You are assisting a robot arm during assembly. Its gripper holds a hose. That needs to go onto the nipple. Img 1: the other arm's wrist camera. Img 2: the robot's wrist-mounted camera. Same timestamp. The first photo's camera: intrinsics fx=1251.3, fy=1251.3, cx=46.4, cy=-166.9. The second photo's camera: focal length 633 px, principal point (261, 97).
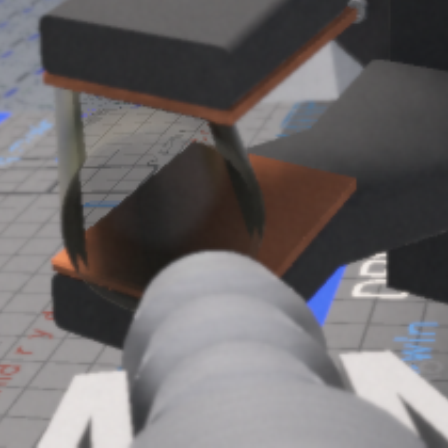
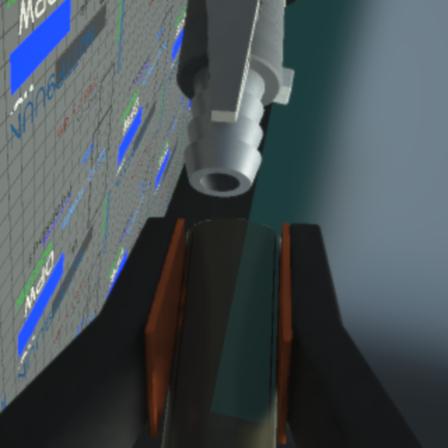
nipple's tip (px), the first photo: (213, 321)
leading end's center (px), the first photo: (163, 222)
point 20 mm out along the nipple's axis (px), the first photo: (184, 207)
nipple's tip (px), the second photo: (220, 182)
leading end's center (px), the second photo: (234, 237)
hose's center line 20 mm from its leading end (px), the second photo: (226, 339)
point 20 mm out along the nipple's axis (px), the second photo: (211, 276)
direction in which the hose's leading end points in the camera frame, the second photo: [0.04, -0.82, 0.57]
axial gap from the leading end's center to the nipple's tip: 10.7 mm
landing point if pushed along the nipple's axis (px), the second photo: (237, 189)
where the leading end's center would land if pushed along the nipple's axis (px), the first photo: (177, 285)
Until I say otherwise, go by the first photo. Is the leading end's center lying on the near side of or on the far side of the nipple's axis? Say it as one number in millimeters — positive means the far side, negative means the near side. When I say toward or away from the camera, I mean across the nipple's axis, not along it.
-4.0
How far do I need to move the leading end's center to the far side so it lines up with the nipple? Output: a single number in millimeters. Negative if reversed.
4.0
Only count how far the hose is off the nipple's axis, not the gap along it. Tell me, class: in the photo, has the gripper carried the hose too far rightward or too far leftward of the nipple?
It has carried it too far leftward.
